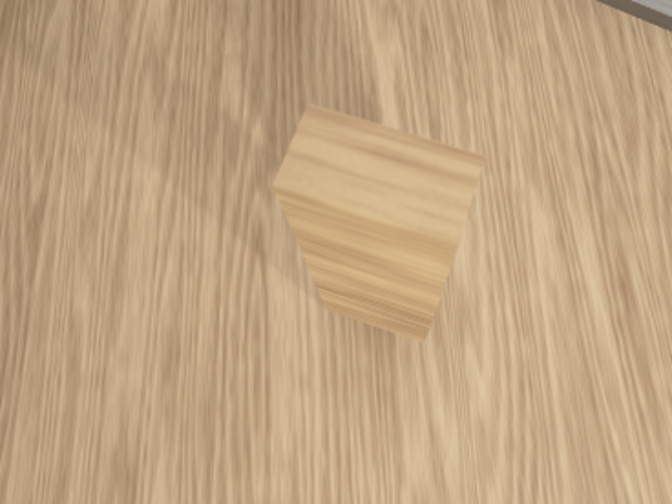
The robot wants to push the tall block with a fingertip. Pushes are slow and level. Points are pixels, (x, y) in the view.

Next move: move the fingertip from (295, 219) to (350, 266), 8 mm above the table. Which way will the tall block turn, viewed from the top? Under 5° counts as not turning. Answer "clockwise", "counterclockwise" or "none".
none
